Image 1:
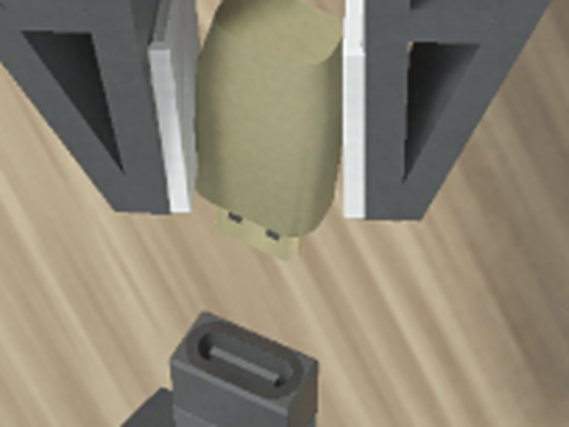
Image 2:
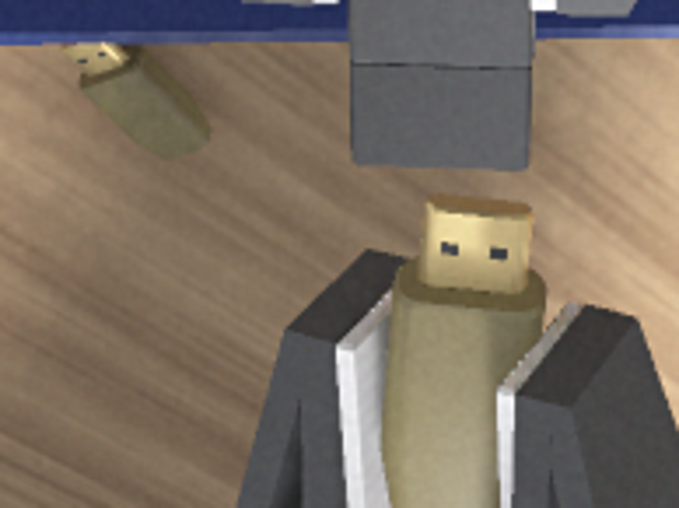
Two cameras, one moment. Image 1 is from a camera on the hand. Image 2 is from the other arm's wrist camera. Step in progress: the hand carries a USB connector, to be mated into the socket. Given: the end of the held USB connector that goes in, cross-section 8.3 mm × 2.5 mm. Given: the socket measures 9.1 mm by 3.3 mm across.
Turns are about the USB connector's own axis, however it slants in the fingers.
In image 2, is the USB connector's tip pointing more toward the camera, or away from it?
Toward
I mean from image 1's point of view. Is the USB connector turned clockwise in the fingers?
Yes
